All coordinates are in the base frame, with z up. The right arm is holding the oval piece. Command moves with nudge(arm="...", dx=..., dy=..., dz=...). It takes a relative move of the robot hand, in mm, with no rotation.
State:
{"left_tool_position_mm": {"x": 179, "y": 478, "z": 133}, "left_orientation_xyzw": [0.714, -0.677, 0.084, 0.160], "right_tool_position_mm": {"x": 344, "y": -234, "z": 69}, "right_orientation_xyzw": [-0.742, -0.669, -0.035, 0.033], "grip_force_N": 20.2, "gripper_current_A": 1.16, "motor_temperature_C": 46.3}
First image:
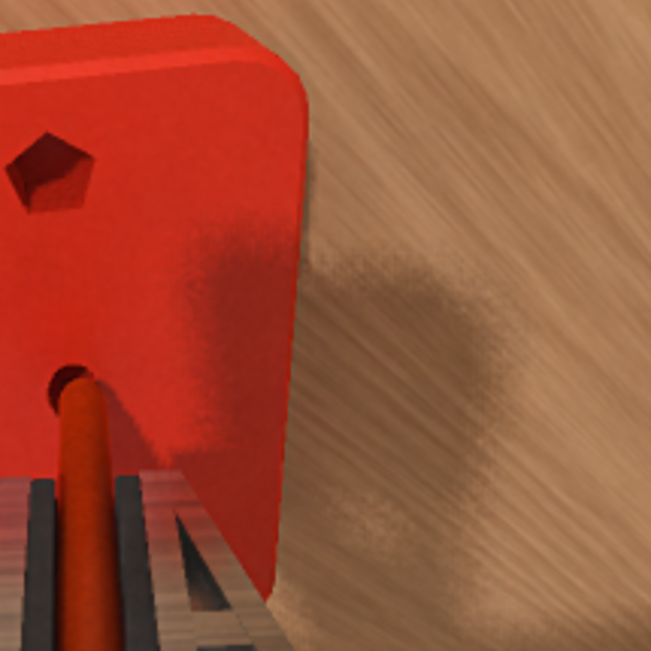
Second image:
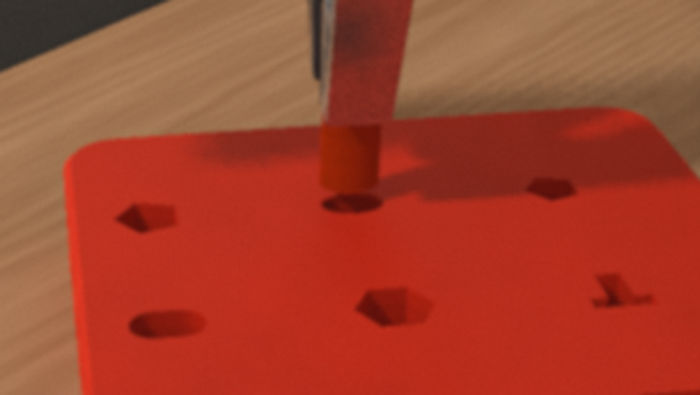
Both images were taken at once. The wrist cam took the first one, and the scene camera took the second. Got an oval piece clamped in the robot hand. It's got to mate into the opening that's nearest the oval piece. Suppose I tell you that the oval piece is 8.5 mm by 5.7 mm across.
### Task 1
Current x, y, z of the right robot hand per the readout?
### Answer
{"x": 344, "y": -234, "z": 69}
